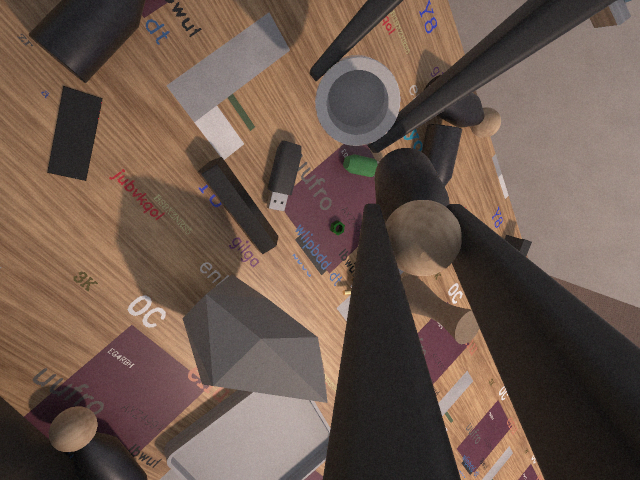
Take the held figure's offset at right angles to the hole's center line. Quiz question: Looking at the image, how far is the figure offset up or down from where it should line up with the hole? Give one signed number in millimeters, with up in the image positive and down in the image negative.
-31.7 mm
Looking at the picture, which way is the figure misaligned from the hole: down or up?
Down
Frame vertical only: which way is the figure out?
Toward the bottom
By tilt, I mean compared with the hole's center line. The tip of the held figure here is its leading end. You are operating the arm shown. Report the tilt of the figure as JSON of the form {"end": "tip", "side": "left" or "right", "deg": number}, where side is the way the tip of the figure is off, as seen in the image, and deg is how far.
{"end": "tip", "side": "right", "deg": 2}
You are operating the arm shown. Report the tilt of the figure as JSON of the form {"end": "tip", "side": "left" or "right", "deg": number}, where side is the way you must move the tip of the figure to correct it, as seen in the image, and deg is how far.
{"end": "tip", "side": "left", "deg": 2}
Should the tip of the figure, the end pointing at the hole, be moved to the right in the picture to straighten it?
No
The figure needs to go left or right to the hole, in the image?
Left
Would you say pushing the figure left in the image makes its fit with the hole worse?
No
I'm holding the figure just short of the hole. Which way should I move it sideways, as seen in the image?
Left.
